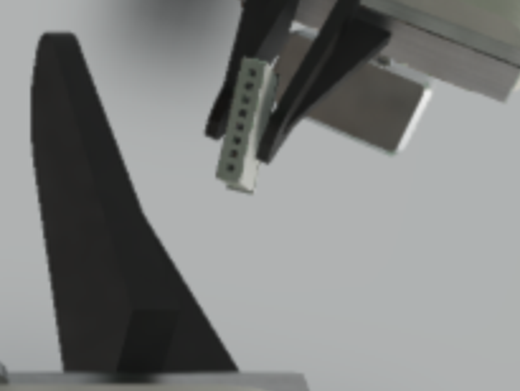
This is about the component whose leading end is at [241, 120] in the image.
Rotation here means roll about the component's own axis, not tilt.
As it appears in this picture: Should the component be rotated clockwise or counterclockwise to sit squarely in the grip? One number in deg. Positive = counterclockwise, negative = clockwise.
-13
